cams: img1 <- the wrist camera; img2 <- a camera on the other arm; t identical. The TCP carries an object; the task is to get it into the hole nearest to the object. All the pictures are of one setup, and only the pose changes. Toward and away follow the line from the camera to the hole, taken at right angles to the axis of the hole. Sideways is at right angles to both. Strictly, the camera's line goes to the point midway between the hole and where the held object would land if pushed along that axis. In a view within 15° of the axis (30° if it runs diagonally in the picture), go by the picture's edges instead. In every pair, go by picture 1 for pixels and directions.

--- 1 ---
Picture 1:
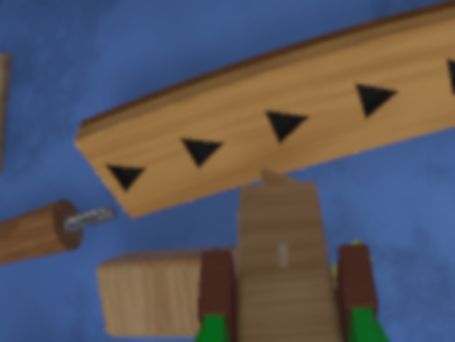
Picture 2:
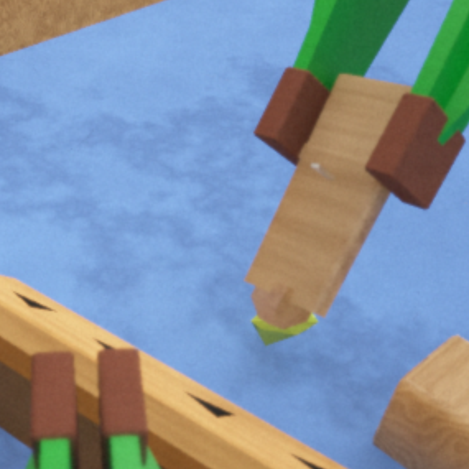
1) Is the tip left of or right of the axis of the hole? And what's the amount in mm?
Left, 3 mm
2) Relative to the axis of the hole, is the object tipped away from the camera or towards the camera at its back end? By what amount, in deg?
0 deg
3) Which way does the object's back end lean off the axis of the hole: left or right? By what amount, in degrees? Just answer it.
Right, 1 deg
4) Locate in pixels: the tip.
(277, 177)
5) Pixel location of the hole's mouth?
(284, 123)
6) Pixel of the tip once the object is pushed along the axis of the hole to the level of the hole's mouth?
(274, 126)
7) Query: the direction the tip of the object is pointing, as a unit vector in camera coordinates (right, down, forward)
[-0.07, -0.73, 0.68]
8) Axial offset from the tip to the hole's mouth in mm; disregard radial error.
24 mm

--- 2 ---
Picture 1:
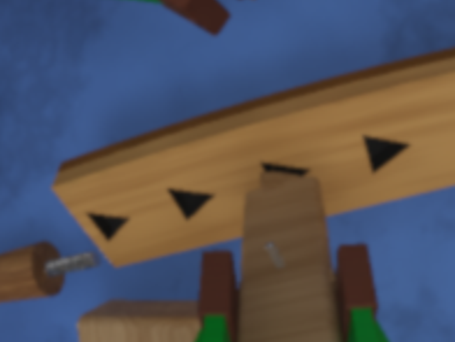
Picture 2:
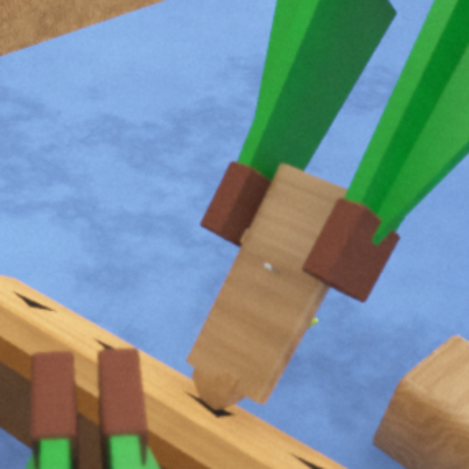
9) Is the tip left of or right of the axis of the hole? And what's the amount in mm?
0 mm
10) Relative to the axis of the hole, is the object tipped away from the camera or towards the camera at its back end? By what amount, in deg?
0 deg
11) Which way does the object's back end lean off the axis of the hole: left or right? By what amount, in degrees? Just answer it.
0 deg
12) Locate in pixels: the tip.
(282, 178)
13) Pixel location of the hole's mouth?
(282, 176)
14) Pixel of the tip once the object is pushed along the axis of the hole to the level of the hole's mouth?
(282, 176)
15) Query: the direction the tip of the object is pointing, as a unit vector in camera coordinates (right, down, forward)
[-0.04, -0.73, 0.68]
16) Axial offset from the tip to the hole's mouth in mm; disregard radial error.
0 mm

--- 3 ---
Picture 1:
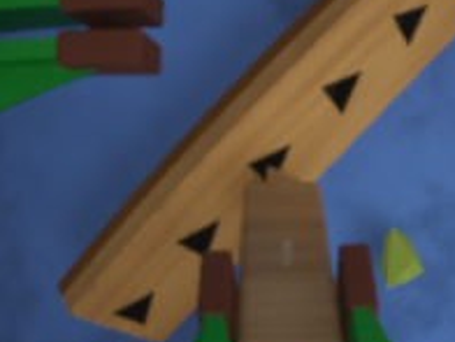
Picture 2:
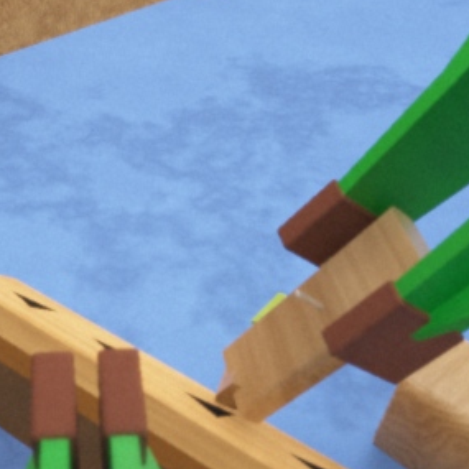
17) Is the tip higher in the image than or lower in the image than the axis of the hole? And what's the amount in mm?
0 mm
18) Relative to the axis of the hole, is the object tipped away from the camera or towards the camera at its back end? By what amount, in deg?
Towards, 16 deg
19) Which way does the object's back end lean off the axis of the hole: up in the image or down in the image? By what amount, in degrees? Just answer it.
Down, 27 deg
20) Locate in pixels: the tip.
(281, 176)
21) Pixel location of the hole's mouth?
(270, 165)
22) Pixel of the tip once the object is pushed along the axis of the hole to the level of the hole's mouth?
(276, 172)
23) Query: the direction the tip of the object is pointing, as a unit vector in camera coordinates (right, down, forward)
[-0.05, -0.74, 0.67]
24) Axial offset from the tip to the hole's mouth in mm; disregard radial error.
2 mm
